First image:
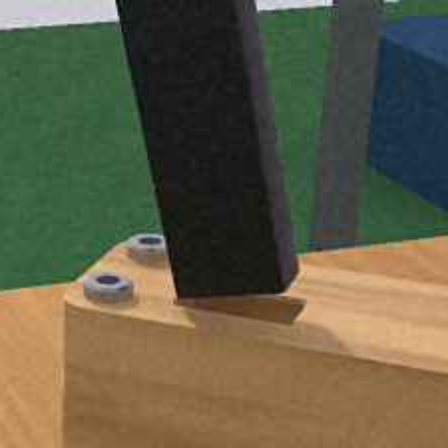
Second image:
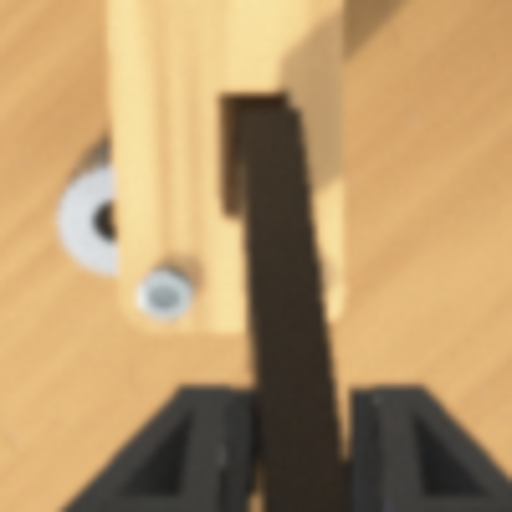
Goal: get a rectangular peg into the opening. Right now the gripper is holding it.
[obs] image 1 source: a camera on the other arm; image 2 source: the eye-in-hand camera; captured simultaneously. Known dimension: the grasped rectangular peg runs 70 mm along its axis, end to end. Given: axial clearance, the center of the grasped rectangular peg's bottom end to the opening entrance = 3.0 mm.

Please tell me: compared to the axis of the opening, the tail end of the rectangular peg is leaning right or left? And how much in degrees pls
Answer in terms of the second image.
right, 5°
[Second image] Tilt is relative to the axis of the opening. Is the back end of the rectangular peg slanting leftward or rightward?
It slants rightward.
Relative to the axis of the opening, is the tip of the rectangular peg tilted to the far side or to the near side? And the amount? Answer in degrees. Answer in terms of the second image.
near side, 13°
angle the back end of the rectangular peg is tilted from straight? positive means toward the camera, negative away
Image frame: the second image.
-13°
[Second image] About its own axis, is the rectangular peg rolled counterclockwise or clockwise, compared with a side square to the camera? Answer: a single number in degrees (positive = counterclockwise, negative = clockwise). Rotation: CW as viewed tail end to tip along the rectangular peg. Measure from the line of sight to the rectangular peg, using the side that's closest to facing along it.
-5
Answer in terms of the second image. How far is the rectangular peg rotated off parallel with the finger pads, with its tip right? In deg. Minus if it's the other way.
-4
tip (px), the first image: (238, 284)
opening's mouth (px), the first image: (241, 302)
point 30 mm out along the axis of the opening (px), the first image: (259, 64)
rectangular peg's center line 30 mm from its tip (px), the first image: (193, 46)
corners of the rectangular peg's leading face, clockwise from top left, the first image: (194, 276), (300, 269), (284, 293), (175, 299)
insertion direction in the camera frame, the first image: [0.00, 0.87, 0.50]
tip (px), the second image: (270, 164)
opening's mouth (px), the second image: (256, 155)
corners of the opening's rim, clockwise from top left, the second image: (220, 92), (289, 92), (291, 217), (223, 218)
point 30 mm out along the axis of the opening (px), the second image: (248, 244)
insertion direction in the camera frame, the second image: [0.00, -0.29, 0.96]
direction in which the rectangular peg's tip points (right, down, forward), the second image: [-0.07, -0.50, 0.86]
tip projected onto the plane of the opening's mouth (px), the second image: (270, 156)
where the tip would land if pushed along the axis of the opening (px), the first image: (236, 307)
